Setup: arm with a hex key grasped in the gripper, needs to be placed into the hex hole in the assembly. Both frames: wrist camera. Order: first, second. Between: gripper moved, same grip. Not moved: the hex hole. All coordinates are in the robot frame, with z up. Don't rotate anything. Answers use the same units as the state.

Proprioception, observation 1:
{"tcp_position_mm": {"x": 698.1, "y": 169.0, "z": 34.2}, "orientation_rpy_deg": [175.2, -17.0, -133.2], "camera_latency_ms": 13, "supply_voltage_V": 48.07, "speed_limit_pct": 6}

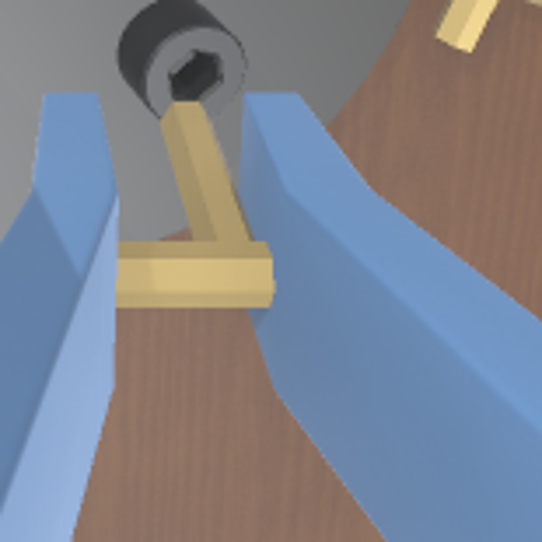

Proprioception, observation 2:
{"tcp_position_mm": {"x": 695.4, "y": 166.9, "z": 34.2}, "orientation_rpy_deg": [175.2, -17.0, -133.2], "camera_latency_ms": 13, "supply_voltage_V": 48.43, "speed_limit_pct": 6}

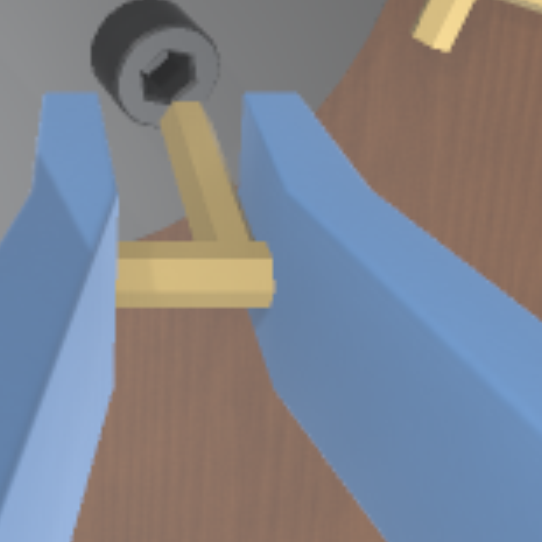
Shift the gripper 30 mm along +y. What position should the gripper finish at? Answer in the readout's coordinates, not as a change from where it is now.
{"x": 695.4, "y": 196.9, "z": 34.2}
